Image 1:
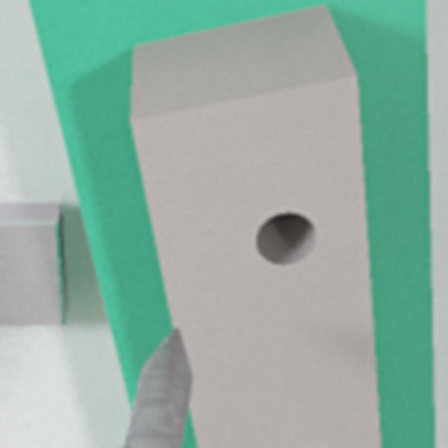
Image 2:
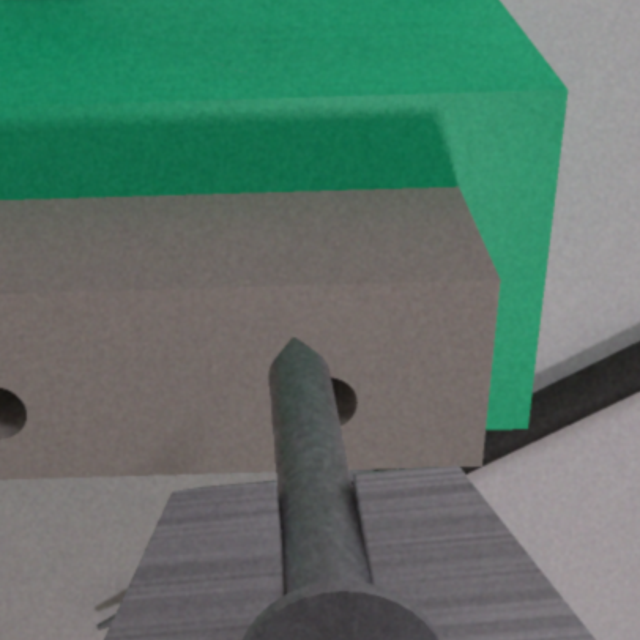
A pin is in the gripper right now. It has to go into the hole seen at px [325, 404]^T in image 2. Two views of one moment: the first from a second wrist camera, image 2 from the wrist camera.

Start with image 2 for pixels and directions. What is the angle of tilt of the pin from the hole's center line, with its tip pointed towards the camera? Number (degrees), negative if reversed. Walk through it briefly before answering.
Tip at (294, 341)
30 mm back along its center line: (317, 510)
If it were straight, that would be at (322, 563)
The difference has a component of 49.7 px nearer to the camera
At about 11.53 px/mm, that's 49.7 / 11.53 = 4.3 mm
Its rear end leans asin(4.3 / 30) = 8° that way, so its tip points further from the camera
So: -8
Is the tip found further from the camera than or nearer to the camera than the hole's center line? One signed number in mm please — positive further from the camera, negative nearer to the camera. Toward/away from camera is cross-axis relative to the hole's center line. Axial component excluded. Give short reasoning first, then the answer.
Image 2: tip at (294, 341), hole at (325, 404)
Image 1: tip at (176, 330), hole at (286, 239)
Let g be the gap along the axis, d the offset away from image 2's camera, and s the offset to the right in image 2
s ≈ -2.1 mm
In image 2 it looks -6.0 mm out along the axis: 0.56 g + 0.83 d + 0.01 s = -6.0
In image 1 it looks -12.7 mm across the axis (right is positive): 1.0 d - 0.05 s = -12.7
Solving: g = 8.3 mm, d = -12.8 mm
So: -12.8
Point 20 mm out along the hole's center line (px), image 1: (309, 346)
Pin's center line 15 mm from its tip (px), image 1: (157, 424)
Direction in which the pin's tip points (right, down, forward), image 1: [0.21, -0.64, 0.74]
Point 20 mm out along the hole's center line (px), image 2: (345, 531)
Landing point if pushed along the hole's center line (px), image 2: (288, 295)
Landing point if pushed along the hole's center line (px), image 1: (175, 288)
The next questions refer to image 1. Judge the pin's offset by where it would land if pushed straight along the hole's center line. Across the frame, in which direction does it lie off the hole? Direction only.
left
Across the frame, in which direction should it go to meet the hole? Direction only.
right
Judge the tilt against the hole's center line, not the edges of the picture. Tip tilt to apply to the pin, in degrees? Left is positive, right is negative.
+8°
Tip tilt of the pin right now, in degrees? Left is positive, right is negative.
-8°
